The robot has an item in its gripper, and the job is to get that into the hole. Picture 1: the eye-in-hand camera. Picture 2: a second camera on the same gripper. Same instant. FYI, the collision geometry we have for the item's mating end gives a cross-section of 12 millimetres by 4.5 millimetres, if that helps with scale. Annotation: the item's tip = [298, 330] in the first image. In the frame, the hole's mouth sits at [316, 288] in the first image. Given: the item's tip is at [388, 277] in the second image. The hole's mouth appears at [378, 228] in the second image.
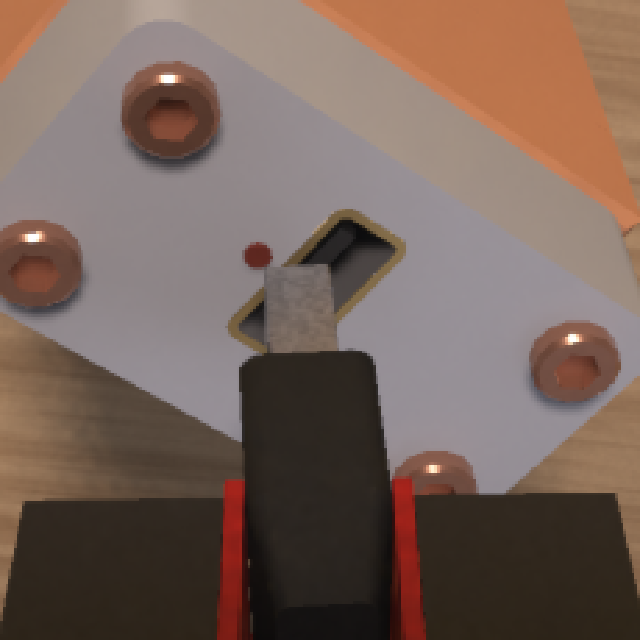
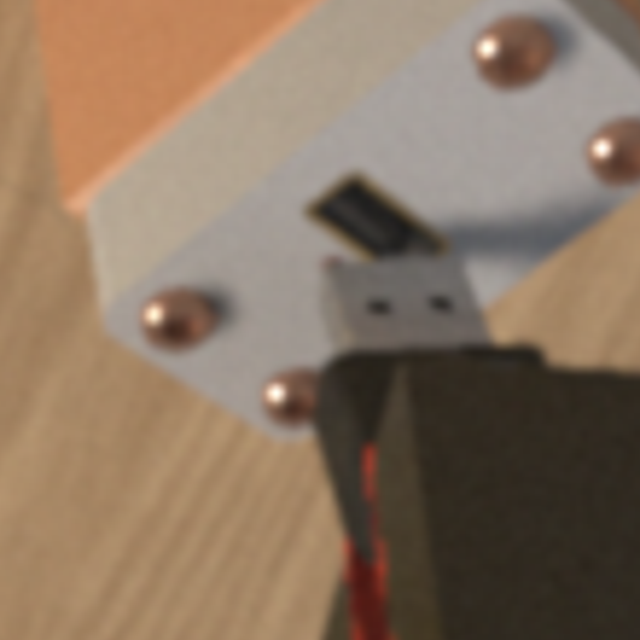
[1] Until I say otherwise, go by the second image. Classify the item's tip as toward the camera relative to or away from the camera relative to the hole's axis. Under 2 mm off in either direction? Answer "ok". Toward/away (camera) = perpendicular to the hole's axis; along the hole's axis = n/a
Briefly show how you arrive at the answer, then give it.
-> The second image: tip at [388, 277], hole at [378, 228]
The first image: tip at [298, 330], hole at [316, 288]
Let g be the gap along the axis, d the offset away from the second image's camera, and s the offset to the right in the second image
s ≈ -0.5 mm
In the second image it looks 4.1 mm out along the axis: 0.69 g + 0.72 d = 4.1
In the first image it looks -1.6 mm across the axis (right is positive): -0.95 d + 0.31 s = -1.6
Solving: g = 4.4 mm, d = 1.5 mm
=> ok
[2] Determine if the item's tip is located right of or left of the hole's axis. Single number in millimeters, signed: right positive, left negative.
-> -0.5
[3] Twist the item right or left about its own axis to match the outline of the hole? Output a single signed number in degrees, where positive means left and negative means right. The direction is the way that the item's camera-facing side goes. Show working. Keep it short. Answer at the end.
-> Across its tip, its midline runs from [319, 280] to [456, 274]
Matched to the hole, that would run from [343, 245] to [431, 308]
So it's rolled about 40° left
=> -40
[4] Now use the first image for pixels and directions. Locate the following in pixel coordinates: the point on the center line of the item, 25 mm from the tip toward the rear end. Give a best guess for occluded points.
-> [321, 604]
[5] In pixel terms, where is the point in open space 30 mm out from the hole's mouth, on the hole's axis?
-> [354, 599]
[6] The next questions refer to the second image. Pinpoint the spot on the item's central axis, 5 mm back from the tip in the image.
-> [403, 319]
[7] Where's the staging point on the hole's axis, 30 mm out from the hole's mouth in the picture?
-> [466, 497]
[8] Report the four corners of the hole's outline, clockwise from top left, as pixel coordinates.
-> [308, 210], [354, 174], [446, 246], [402, 280]
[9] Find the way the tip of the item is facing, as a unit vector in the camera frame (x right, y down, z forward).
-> [-0.19, -0.65, 0.73]
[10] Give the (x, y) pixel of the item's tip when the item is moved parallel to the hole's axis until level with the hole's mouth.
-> [377, 242]
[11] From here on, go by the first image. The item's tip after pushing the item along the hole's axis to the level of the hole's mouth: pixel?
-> [293, 291]
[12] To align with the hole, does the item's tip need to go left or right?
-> Right
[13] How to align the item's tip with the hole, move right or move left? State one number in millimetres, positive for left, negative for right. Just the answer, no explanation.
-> -1.6
